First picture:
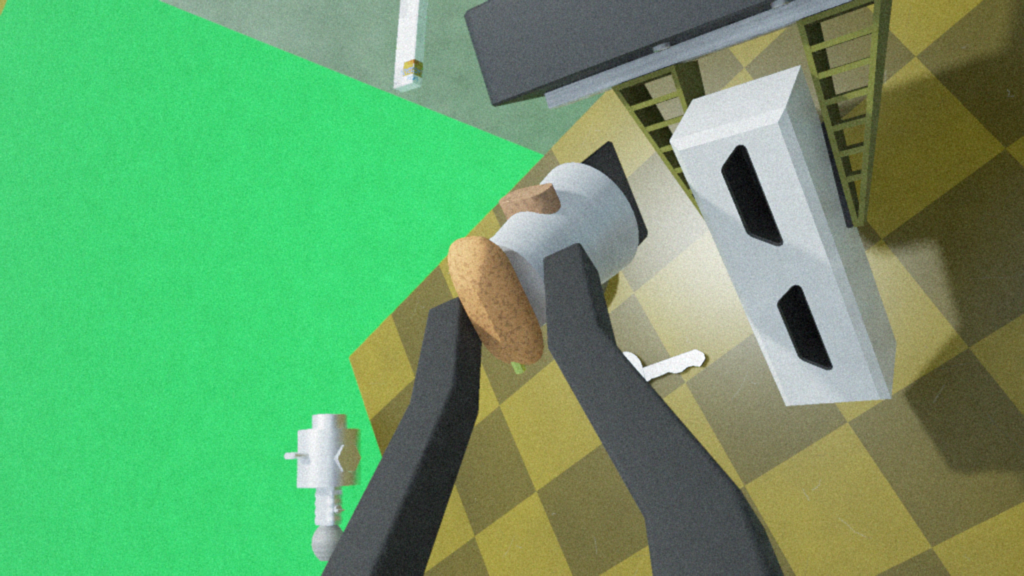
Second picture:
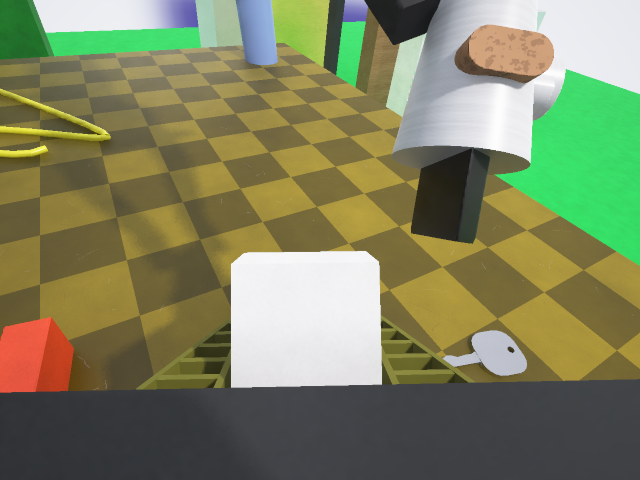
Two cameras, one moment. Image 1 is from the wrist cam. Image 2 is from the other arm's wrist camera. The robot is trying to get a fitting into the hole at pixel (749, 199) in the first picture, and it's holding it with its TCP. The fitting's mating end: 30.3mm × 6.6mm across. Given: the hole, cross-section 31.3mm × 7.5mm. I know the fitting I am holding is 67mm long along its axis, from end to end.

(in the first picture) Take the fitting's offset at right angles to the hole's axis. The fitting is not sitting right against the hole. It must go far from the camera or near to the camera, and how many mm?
Near to the camera, by 12.4 mm.
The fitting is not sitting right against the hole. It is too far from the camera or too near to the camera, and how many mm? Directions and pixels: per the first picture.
Too far from the camera, by 12.4 mm.
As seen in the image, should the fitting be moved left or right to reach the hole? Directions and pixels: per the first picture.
Right
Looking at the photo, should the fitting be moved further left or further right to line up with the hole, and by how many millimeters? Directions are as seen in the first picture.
Further right, 32.6 mm
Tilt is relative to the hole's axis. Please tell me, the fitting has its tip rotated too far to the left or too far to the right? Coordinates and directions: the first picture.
Too far to the right.
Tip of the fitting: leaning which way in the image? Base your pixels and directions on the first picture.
Right
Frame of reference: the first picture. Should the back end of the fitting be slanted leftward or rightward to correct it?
It should be slanted rightward.
